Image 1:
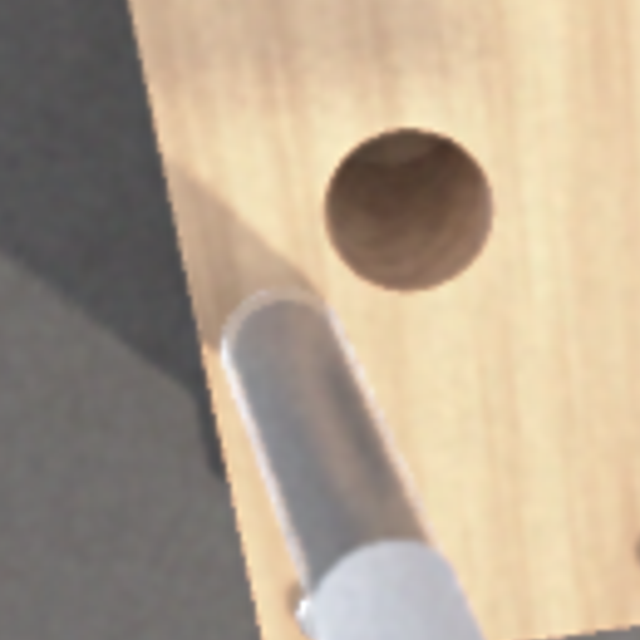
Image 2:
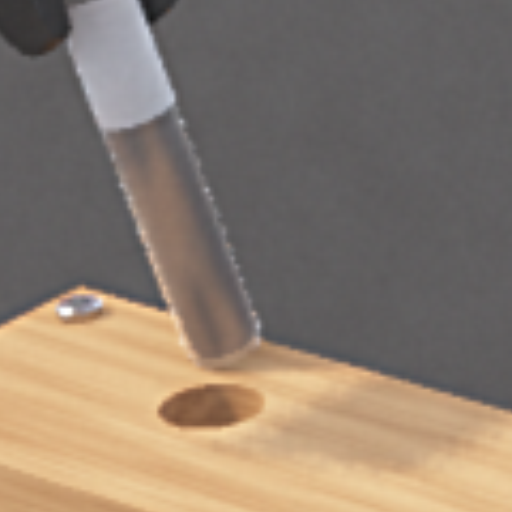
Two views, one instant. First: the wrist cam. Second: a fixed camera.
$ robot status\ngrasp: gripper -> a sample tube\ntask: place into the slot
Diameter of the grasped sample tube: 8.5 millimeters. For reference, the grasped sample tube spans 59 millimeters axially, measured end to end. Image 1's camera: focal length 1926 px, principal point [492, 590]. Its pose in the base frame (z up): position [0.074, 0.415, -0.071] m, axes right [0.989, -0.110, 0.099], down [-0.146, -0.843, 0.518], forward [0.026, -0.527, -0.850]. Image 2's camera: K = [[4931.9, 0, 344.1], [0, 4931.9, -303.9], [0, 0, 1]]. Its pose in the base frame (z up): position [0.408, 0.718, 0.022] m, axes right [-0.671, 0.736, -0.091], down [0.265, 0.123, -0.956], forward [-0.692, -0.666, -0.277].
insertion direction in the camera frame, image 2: [0.09, 0.96, 0.28]
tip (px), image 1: [279, 336]
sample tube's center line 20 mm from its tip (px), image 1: [347, 505]
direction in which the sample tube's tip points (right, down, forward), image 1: [-0.29, -0.61, 0.74]
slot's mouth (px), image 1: [408, 212]
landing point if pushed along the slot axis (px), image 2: [228, 358]
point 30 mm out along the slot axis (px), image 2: [183, 142]
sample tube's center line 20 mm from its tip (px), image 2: [165, 188]
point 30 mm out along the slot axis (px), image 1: [443, 407]
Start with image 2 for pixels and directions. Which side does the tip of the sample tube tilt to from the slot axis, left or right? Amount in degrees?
14 degrees right
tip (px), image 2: [227, 349]
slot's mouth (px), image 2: [212, 406]
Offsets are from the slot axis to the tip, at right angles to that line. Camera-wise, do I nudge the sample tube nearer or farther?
nearer
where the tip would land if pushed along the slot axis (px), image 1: [279, 330]
